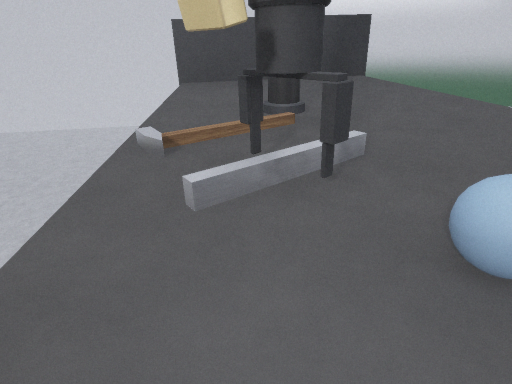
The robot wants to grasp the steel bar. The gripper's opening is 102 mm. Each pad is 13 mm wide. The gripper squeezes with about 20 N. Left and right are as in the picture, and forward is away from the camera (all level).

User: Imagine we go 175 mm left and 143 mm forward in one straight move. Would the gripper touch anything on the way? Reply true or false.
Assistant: true
